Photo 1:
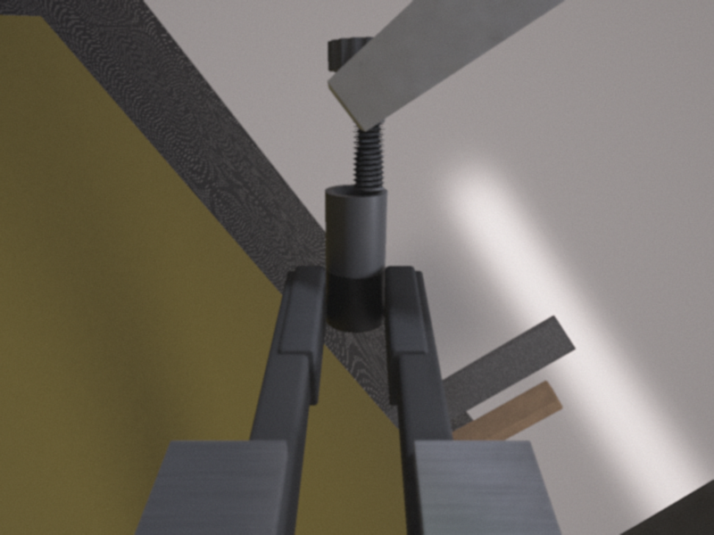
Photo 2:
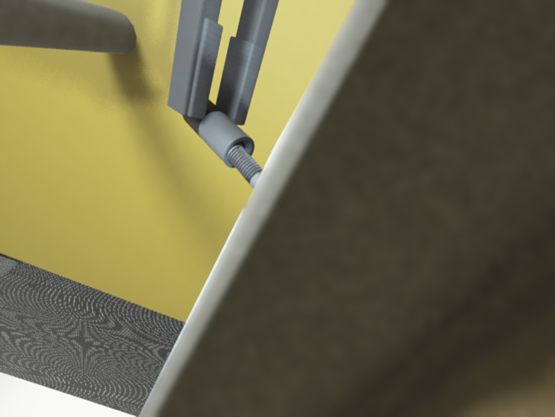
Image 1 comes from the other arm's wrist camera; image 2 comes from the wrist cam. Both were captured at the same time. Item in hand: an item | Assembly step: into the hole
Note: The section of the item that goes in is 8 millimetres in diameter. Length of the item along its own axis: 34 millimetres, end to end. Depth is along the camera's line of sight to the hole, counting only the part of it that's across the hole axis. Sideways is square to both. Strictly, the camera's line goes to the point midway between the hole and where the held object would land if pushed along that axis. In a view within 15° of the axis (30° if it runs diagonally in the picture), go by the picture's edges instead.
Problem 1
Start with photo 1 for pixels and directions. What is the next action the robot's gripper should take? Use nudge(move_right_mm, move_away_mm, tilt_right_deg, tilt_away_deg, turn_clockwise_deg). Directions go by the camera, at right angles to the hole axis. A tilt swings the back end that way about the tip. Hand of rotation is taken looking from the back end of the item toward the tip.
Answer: nudge(-3.1, 0.4, 1, -5, 0)
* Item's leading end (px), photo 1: (368, 189)
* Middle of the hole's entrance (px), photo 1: (356, 190)
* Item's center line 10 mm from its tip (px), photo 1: (368, 147)
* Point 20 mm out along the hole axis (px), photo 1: (356, 106)
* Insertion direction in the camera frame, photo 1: [-0.01, 0.94, 0.35]
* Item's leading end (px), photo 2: (235, 152)
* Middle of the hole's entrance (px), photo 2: (239, 153)
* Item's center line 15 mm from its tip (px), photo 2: (256, 177)
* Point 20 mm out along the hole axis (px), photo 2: (269, 182)
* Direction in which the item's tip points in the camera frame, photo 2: [-0.61, -0.72, 0.34]
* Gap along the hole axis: 0.4 mm
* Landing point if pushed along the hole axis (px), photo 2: (234, 151)
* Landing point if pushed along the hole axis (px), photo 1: (368, 190)
